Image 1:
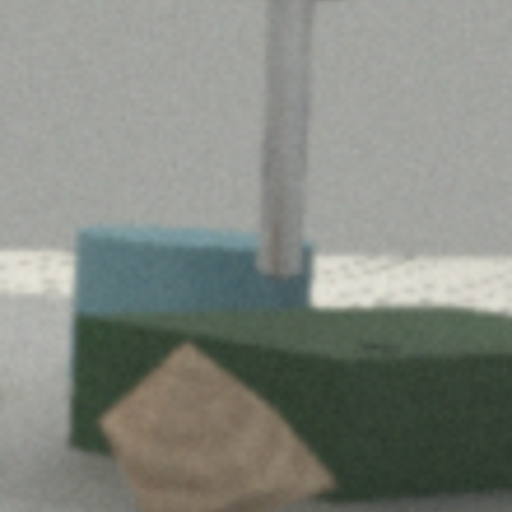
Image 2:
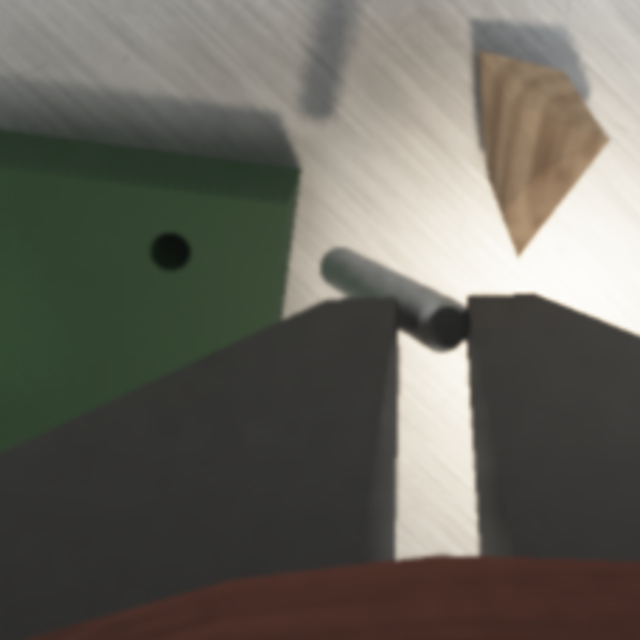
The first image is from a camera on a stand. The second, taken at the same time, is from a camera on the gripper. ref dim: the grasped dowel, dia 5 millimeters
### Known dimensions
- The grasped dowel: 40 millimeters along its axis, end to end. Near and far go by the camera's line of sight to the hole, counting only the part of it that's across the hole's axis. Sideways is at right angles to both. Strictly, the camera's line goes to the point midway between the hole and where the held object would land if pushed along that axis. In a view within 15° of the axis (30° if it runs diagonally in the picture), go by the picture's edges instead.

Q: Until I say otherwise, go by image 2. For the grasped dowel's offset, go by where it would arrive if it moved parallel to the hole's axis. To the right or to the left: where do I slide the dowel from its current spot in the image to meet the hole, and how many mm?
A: To the left, 20.2 mm
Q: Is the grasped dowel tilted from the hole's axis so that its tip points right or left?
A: Left
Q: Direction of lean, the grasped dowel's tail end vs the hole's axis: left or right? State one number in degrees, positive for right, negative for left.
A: +11
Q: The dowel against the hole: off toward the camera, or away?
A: toward the camera
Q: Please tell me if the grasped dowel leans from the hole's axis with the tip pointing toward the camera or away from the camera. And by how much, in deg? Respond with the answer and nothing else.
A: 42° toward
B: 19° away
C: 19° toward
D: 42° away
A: B
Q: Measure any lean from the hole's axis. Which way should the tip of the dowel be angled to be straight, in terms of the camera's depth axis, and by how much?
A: Toward the camera, 19°
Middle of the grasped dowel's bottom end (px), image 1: (279,271)
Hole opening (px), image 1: (379,347)
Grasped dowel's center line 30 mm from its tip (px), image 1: (289,28)
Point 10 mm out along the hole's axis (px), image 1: (385,264)
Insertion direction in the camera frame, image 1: [-0.06, 0.99, 0.11]
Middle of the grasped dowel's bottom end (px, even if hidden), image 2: (338,266)
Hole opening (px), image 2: (170,251)
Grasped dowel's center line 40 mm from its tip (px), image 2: (445,325)
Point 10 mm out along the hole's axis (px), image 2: (152,280)
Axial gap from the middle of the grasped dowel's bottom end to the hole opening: 9.9 mm
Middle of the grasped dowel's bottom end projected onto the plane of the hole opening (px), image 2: (344,239)
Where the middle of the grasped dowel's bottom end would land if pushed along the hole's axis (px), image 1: (273,357)
